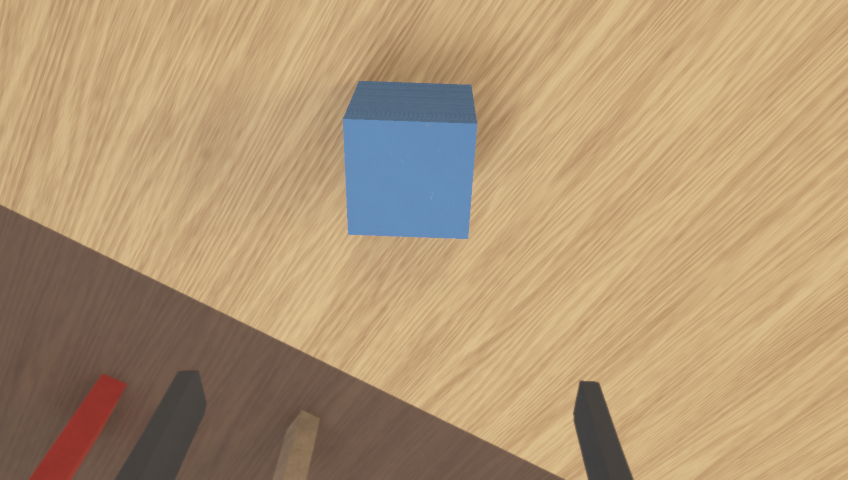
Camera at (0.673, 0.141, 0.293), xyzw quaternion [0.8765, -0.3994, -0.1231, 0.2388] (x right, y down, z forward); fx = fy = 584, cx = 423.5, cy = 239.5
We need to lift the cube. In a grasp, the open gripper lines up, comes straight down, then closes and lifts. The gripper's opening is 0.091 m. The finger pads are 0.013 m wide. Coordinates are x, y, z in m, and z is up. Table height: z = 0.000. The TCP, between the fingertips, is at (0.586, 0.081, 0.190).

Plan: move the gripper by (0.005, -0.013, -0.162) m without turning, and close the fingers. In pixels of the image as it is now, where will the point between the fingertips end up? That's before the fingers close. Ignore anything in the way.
(440, 152)

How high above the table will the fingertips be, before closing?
0.029 m

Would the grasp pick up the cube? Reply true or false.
true

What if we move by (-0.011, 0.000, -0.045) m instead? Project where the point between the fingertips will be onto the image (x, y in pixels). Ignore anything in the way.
(378, 305)

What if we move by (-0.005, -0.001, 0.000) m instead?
(381, 404)

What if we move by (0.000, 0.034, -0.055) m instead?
(315, 204)

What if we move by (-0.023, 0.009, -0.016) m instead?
(313, 377)
